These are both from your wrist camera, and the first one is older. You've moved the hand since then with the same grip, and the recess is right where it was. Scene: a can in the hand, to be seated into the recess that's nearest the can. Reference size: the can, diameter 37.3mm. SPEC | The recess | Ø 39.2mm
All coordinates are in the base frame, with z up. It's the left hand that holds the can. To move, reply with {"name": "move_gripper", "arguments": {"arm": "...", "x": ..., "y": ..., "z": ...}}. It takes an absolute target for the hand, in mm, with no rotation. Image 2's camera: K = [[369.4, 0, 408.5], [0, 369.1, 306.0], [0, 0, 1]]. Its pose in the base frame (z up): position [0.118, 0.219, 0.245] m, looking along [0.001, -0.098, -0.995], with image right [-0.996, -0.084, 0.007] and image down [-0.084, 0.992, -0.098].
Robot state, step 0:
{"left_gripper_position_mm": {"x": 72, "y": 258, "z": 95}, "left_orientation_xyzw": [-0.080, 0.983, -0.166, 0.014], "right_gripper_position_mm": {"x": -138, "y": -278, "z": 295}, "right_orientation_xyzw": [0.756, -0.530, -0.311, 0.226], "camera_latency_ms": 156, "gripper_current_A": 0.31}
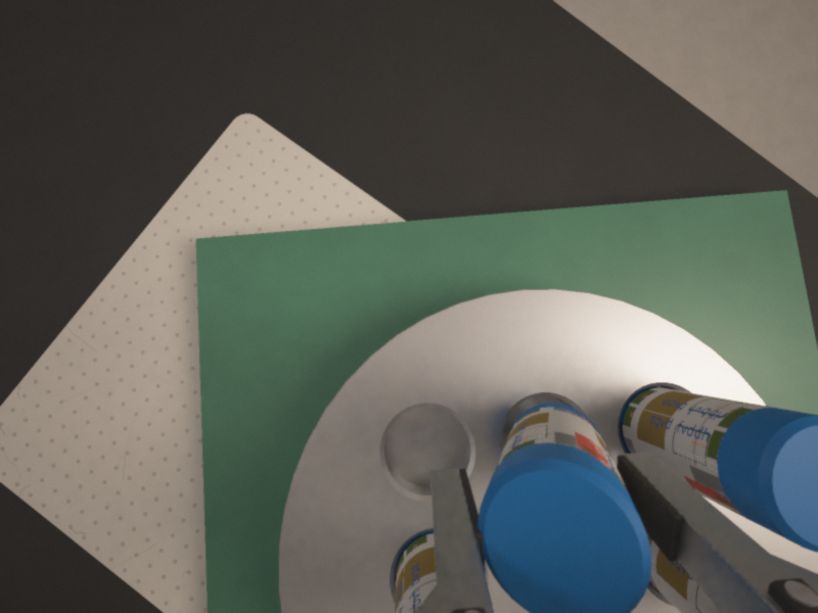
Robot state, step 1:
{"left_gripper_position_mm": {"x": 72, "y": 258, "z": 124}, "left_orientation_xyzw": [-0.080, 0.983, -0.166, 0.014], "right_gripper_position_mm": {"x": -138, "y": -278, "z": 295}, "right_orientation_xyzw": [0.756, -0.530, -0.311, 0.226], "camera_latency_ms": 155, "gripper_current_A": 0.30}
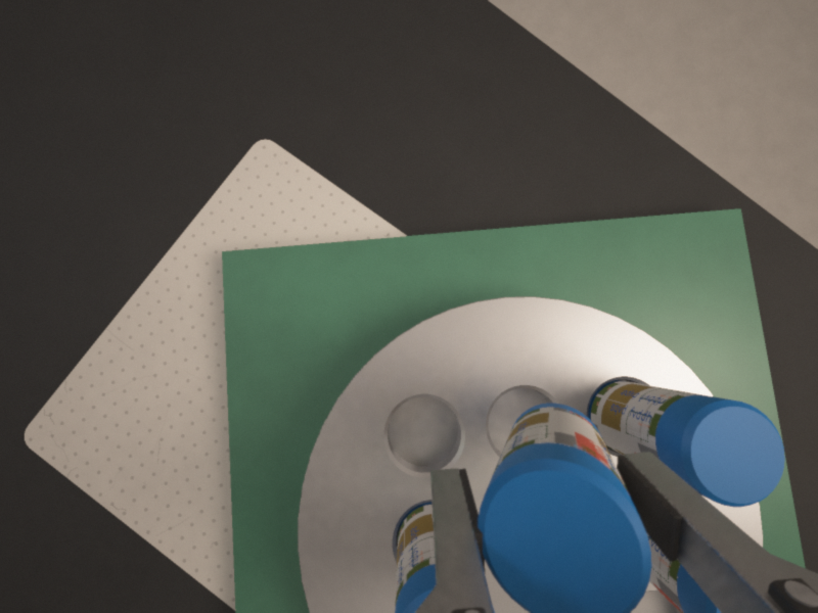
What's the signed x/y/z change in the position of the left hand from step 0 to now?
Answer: {"x": 0, "y": 0, "z": 29}
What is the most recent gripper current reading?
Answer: 0.30 A
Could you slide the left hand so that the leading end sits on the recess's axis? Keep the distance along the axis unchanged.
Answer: {"name": "move_gripper", "arguments": {"arm": "left", "x": 72, "y": 258, "z": 124}}
